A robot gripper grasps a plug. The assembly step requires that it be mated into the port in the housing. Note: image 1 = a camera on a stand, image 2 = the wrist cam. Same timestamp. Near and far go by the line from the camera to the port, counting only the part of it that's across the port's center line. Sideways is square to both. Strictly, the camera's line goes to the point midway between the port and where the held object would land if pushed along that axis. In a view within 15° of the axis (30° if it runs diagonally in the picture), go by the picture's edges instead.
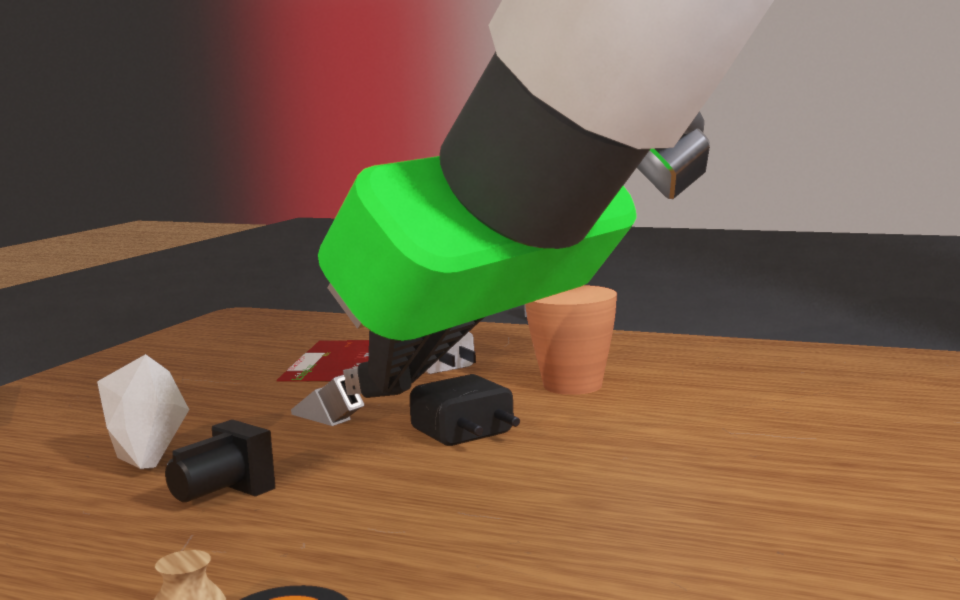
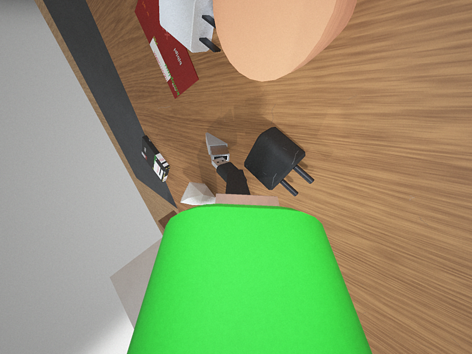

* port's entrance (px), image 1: [349, 391]
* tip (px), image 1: [348, 382]
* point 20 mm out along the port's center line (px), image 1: [371, 374]
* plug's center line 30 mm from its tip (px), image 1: [392, 376]
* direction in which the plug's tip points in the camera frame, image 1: [-0.74, 0.13, 0.66]
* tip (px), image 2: [217, 160]
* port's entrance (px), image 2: [220, 158]
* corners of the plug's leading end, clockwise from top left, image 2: [211, 159], [222, 156], [222, 160], [211, 163]
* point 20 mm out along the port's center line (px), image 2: [224, 172]
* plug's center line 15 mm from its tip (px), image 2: [225, 168]
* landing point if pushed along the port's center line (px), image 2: [216, 158]
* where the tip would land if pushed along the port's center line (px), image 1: [345, 384]

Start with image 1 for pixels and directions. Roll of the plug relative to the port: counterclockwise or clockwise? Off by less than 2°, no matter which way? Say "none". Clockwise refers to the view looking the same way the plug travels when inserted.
clockwise

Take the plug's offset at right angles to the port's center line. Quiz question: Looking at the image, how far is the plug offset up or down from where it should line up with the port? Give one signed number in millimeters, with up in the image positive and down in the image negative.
+4 mm

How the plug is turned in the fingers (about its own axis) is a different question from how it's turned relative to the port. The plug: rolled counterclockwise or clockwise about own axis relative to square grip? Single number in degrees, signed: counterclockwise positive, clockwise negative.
-5

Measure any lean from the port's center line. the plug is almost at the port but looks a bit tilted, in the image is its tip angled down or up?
its tip is angled up.

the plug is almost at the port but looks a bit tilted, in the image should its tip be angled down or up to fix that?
its tip should be angled down.
